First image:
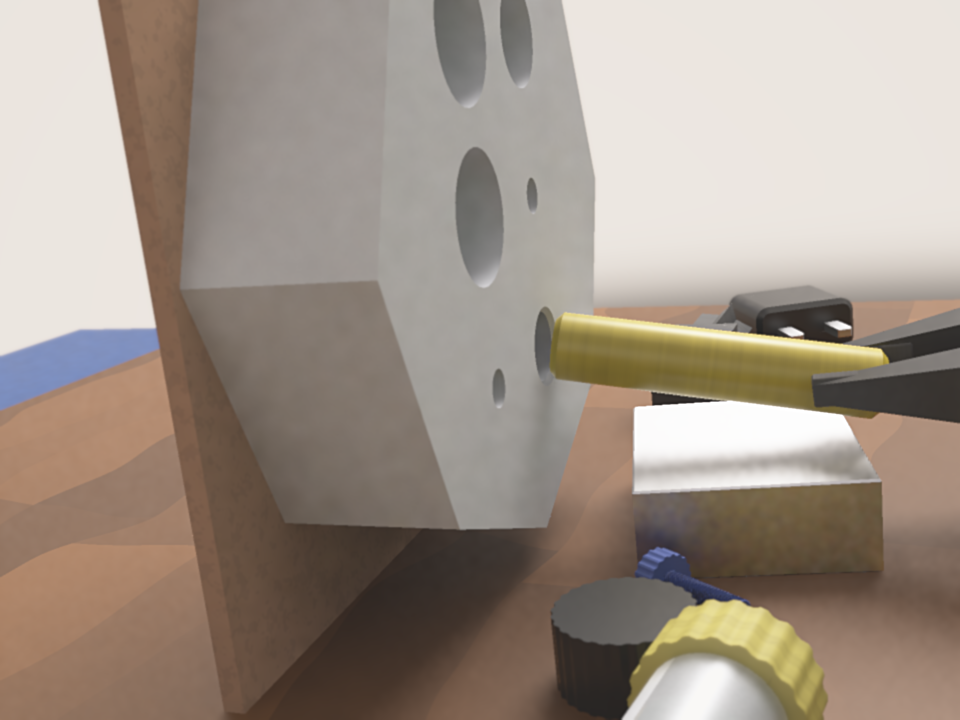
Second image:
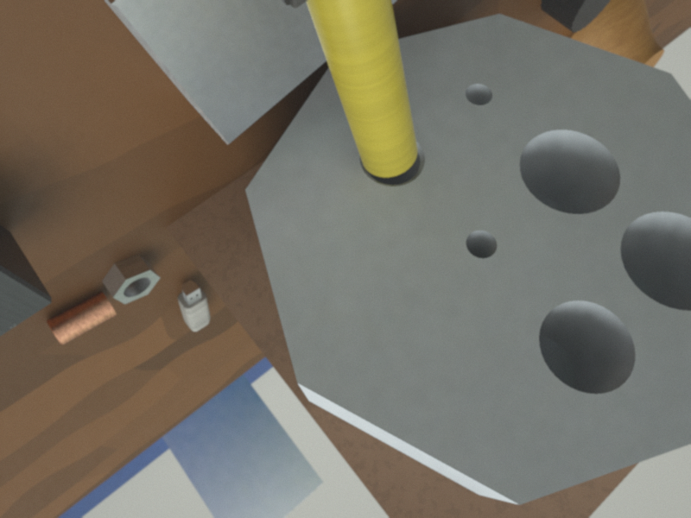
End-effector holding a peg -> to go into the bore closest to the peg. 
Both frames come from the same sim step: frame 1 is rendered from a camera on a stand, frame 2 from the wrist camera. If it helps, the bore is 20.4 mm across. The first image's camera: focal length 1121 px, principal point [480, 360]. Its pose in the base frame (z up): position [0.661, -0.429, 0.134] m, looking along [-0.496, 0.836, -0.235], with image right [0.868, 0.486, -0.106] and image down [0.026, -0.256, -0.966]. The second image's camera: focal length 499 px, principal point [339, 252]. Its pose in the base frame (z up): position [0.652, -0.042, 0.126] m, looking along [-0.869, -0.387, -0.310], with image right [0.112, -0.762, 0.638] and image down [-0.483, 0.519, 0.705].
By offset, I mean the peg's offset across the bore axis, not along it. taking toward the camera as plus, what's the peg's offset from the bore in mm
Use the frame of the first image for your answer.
-1.2 mm
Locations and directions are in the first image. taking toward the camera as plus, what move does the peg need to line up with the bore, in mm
+1.2 mm
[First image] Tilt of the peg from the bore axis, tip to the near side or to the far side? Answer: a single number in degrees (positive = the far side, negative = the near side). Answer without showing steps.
-11
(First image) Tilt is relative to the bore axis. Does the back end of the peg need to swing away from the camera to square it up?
No
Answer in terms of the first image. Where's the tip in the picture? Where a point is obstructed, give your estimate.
[554, 345]
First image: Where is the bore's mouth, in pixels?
[546, 346]
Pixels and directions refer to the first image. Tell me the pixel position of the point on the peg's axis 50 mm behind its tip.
[726, 366]
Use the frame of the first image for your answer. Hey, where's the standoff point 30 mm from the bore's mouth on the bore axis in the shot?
[647, 343]
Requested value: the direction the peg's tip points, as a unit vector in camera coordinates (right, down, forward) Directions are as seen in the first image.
[-0.98, -0.12, 0.17]
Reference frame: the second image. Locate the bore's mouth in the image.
[392, 158]
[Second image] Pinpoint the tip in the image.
[390, 156]
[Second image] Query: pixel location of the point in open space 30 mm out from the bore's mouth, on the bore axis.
[400, 102]
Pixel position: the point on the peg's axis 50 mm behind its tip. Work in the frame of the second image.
[361, 46]
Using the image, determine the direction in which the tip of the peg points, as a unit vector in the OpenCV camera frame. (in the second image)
[0.24, 0.42, 0.87]
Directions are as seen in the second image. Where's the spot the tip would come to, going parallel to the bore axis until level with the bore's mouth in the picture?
[389, 160]
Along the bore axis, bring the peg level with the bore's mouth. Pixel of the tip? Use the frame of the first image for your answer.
[547, 345]
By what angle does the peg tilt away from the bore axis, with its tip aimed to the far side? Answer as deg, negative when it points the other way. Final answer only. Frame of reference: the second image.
-1
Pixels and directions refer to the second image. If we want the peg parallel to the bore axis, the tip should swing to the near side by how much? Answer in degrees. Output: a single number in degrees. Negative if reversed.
-1
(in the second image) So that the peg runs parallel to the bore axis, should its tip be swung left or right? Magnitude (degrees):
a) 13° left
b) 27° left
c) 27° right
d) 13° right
a
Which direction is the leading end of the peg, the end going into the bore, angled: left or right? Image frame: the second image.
right
